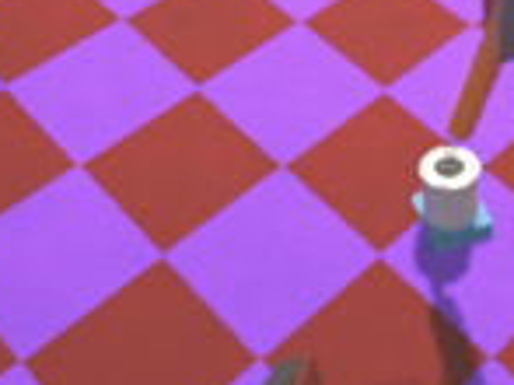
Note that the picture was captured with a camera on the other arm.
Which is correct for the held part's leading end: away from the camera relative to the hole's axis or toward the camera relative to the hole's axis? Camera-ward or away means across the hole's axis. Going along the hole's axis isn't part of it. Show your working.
Tip at (442, 172), hole at (449, 167)
Gap along the axis ≈ 3.6 mm
Pushed straight in, it lands at (442, 179)
Its miss has a component of 12.0 px toward the camera
Scale that way ≈ 1.84 px/mm
Offset = 12.0 / 1.84 = 6.5 mm
Answer: toward
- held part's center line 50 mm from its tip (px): (486, 66)
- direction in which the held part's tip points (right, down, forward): [-0.31, 0.76, 0.58]
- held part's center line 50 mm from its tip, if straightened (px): (437, 65)
